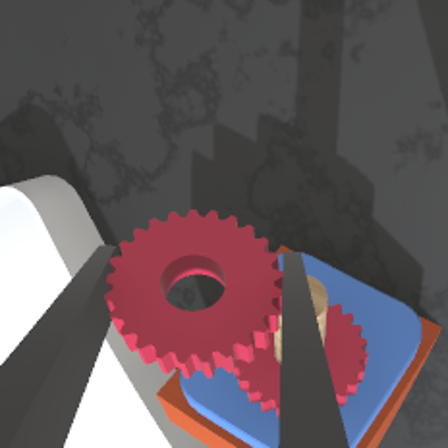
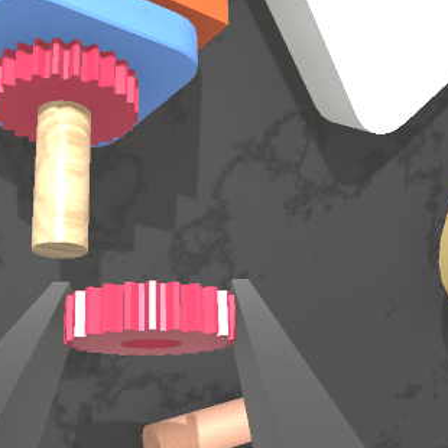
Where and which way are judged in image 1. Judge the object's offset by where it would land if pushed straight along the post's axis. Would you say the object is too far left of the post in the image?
Yes
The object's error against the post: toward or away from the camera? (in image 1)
Toward
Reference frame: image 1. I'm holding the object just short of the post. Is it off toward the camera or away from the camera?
It's off toward the camera.
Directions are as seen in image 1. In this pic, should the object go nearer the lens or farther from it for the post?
Farther
